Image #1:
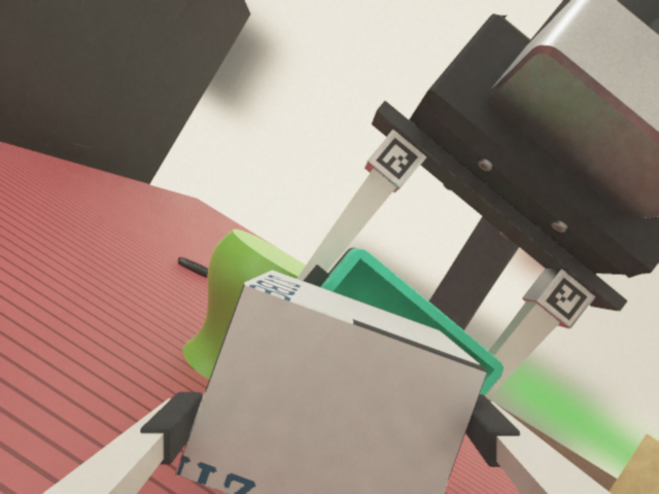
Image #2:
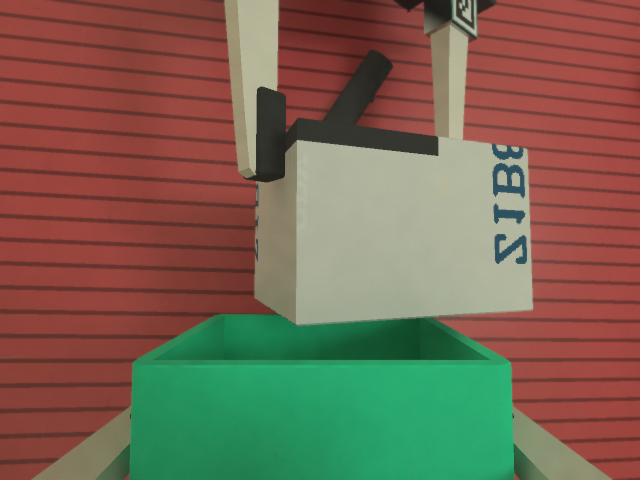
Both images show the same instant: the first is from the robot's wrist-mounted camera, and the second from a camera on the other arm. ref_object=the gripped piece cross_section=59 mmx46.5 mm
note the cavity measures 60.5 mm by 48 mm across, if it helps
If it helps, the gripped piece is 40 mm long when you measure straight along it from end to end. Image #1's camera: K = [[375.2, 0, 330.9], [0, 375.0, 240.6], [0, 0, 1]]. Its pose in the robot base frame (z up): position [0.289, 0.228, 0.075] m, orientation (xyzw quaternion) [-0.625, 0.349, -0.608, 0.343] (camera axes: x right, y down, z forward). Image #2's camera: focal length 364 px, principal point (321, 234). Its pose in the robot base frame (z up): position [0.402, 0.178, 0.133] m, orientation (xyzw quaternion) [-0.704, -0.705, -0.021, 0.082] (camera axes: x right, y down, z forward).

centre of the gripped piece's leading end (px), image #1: (331, 366)
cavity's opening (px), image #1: (383, 366)
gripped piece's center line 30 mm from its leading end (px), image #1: (331, 405)
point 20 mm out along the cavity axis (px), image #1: (392, 389)
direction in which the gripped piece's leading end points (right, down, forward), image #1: [0.00, 0.00, 1.00]
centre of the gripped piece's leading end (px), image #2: (377, 304)
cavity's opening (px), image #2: (321, 331)
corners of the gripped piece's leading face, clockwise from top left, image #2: (254, 298), (418, 292), (532, 310), (296, 326)
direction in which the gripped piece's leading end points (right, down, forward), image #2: [0.00, 1.00, -0.06]
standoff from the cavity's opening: 5.4 mm
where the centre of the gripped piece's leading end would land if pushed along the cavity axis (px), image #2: (377, 324)
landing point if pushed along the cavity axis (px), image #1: (331, 361)
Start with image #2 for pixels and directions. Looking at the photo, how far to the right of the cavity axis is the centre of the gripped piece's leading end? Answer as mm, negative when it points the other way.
14.2
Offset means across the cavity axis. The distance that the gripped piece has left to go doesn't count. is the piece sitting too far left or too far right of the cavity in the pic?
too far right
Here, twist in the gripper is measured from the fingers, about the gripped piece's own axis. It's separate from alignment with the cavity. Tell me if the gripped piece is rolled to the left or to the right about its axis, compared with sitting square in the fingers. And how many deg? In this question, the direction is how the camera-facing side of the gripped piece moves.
left, 19 deg
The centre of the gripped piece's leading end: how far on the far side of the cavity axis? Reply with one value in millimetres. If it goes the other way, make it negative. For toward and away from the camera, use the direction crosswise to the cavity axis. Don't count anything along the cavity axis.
11.0
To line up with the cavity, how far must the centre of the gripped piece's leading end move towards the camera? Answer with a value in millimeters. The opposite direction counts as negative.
11.0
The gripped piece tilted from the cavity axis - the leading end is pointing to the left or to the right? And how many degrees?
0 deg
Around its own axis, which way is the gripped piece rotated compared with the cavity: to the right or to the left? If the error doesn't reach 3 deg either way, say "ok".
right
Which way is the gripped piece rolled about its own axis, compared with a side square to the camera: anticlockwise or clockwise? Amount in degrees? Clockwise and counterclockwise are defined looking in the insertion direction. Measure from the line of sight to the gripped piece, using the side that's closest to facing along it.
anticlockwise, 28 deg
